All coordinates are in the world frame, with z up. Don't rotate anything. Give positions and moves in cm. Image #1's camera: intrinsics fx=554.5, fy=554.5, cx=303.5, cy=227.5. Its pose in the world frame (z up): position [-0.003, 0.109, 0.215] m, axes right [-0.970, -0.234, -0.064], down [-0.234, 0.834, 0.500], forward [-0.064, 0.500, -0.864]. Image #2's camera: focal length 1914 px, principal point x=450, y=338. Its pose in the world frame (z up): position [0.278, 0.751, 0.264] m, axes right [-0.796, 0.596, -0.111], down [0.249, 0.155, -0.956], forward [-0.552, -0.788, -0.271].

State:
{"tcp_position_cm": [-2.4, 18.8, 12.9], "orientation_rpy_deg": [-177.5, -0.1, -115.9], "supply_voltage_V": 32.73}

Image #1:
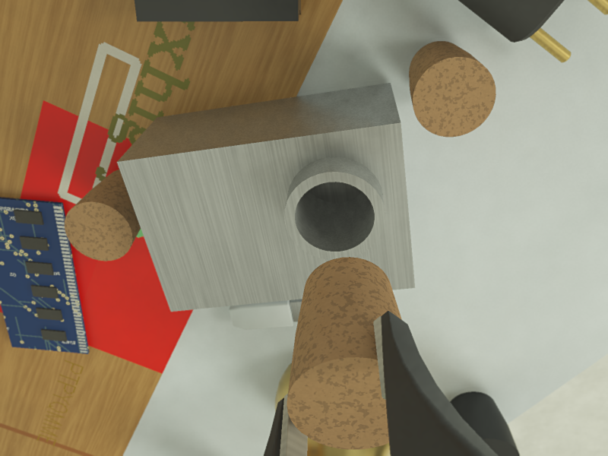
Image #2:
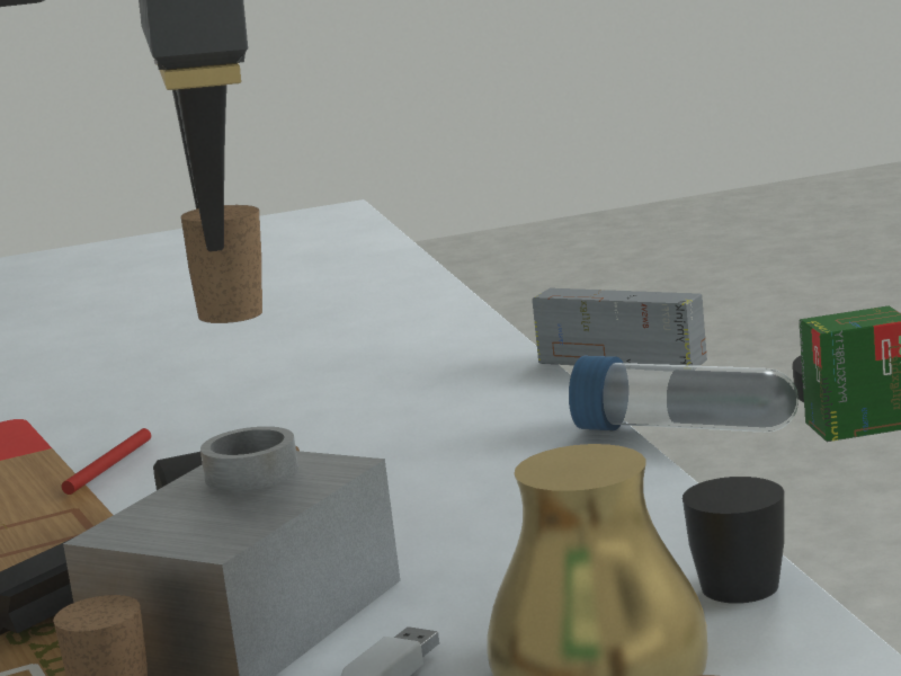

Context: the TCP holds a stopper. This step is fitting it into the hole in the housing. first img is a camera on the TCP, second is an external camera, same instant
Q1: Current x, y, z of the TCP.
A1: [-2.4, 18.8, 12.9]
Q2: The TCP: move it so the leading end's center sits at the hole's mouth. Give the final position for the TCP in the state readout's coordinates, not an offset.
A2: [-2.1, 19.2, 8.5]
